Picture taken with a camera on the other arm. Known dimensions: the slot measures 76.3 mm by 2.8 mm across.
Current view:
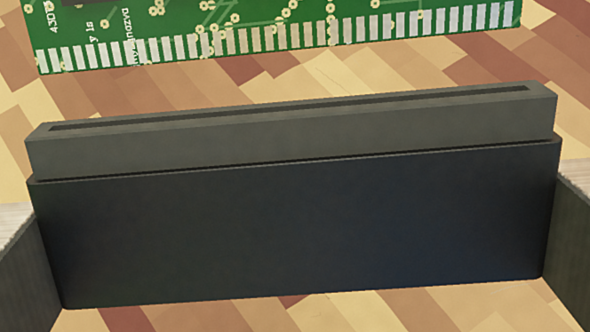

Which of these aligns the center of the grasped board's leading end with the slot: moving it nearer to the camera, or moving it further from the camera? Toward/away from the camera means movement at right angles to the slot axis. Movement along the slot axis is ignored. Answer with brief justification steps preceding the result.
Leading end at [273, 51], slot at [282, 108]
Gap along the axis ≈ 8.5 mm
Pushed straight in, it lands at [277, 104]
Its miss has a component of 4.7 px further from the camera
Scale that way ≈ 1.77 px/mm
Offset = 4.7 / 1.77 = 2.7 mm
Answer: nearer
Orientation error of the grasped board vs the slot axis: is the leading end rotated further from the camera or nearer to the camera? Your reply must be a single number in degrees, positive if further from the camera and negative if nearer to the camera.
0
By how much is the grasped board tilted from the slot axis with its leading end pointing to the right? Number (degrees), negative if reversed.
0
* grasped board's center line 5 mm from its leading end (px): [270, 18]
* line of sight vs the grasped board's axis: 79°
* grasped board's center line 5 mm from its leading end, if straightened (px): [270, 18]
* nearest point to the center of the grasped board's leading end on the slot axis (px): [278, 54]
